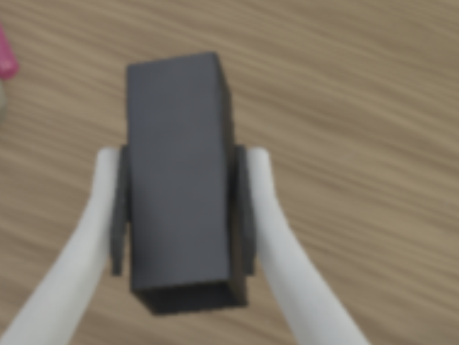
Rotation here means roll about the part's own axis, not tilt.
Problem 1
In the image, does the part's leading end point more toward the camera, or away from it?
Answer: away
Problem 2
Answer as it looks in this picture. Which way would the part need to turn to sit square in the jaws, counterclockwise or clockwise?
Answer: clockwise
